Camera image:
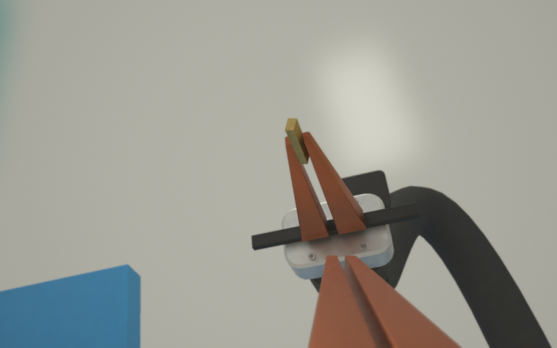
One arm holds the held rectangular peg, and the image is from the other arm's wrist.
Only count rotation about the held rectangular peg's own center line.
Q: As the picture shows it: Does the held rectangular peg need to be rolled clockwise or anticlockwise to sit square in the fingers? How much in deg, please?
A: anticlockwise, 18°
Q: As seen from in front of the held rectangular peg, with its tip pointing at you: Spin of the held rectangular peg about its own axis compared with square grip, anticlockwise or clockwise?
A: clockwise
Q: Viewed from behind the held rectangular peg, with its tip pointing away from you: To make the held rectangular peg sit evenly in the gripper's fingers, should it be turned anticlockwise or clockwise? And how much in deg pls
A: clockwise, 18°
